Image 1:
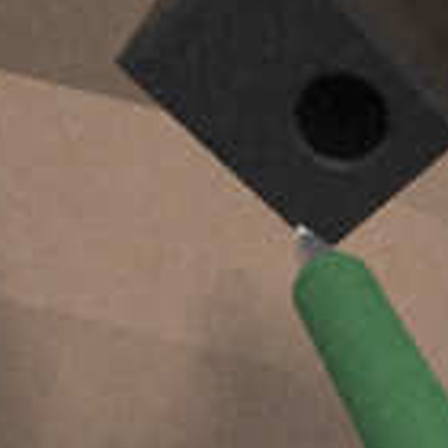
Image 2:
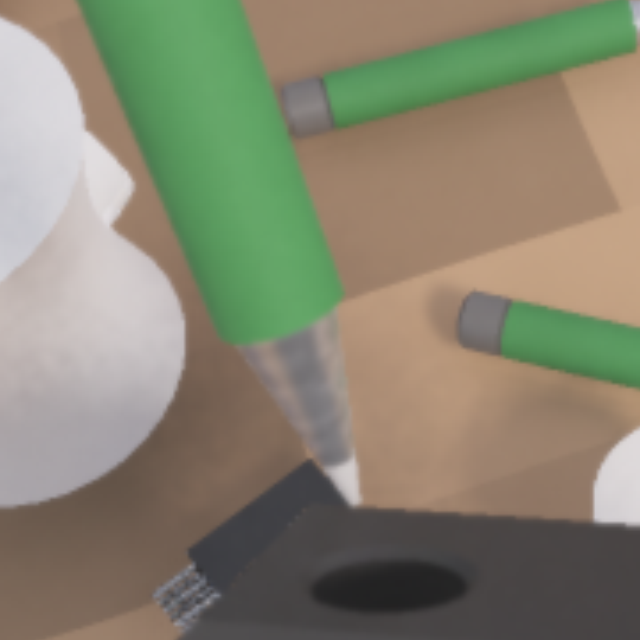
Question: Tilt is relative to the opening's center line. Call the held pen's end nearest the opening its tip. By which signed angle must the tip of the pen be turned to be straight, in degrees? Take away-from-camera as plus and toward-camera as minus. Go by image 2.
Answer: -10.5°

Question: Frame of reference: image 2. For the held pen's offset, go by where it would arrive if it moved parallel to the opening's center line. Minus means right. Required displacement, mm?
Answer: -2.5 mm

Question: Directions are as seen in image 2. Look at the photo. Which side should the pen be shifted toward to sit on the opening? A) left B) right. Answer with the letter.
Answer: B

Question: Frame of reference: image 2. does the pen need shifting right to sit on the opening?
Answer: yes

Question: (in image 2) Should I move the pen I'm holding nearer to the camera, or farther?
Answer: I should move it nearer.

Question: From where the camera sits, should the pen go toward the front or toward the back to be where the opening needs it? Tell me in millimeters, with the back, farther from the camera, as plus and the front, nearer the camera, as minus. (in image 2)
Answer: -16.7 mm

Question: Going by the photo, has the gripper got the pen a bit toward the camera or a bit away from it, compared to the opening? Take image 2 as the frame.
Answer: A bit away from the camera, 16.7 mm.

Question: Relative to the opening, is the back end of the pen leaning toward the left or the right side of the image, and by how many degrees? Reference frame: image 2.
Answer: Toward the left side, 16.4 degrees

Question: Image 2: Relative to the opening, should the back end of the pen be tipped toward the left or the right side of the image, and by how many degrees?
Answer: Toward the right side, 16.4 degrees
